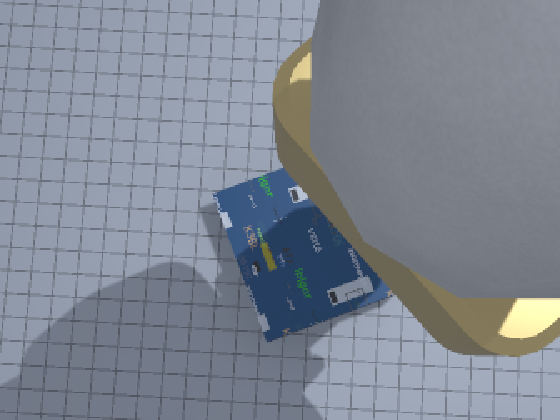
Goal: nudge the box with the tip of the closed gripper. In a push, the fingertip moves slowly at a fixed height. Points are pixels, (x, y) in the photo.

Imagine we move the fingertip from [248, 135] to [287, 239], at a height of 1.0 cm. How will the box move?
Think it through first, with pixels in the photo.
In the photo, it goes mostly down.
The center of mass is at [304, 245].
The push's line passes left of the center of mass.
Pushing down, left of the center of mass, turns it counterclockwise.
Answer: It slides, and turns counterclockwise by about 20° (seen from above).
